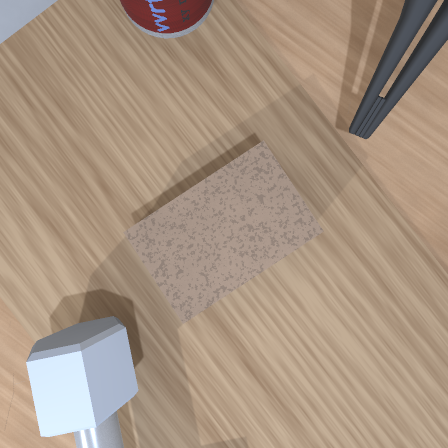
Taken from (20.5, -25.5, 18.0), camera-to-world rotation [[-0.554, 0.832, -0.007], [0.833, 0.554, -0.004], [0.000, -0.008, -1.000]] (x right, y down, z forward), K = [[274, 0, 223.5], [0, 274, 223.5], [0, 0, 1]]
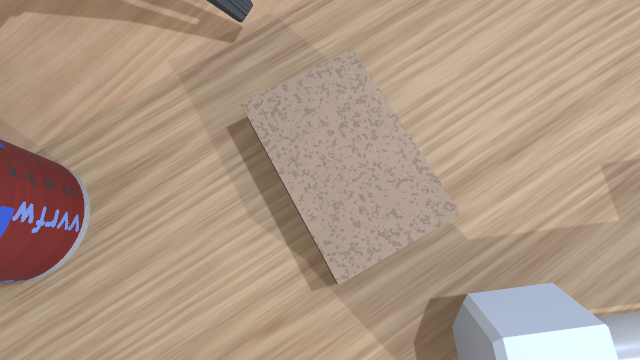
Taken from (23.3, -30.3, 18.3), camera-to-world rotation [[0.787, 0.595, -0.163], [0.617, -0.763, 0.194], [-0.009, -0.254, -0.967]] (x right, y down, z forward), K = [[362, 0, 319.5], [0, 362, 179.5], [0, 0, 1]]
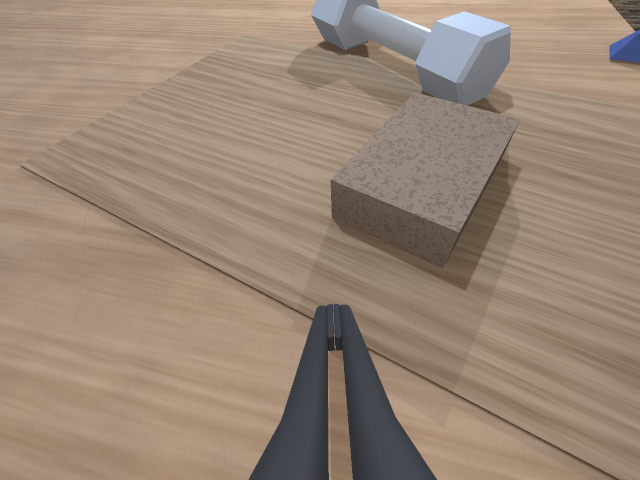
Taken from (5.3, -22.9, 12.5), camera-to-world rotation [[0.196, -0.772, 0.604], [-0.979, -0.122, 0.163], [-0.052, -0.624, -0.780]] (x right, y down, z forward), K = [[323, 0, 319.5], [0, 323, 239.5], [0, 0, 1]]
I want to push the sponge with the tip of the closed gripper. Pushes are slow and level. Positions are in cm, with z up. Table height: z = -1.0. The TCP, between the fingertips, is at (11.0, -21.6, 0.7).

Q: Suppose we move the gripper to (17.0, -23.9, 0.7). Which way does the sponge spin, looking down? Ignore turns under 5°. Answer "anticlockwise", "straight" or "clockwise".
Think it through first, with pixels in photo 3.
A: The push goes from (333, 310) to (398, 208).
In photo 3, it goes mostly up.
The center of mass is at (426, 168). Projected to the push's height, it's at (427, 163).
The push's line passes through the center of mass.
Pushing up, through the center of mass, slides it with almost no turn.
Answer: straight

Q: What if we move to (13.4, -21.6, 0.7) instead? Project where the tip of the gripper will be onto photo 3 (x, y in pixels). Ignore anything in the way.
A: (342, 261)
